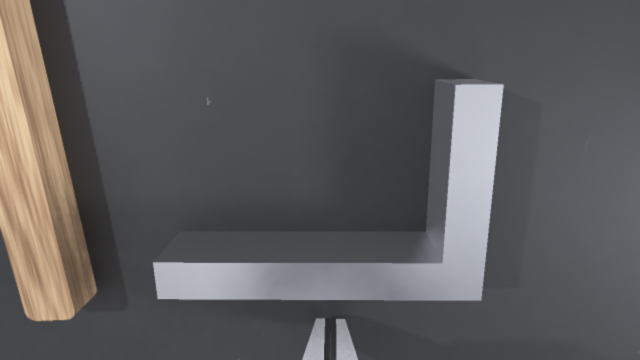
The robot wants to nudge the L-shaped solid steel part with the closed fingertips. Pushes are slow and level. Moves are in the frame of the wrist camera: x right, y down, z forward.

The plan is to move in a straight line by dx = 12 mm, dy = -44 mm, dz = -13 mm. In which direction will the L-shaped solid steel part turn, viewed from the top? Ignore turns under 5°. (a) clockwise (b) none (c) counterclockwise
b
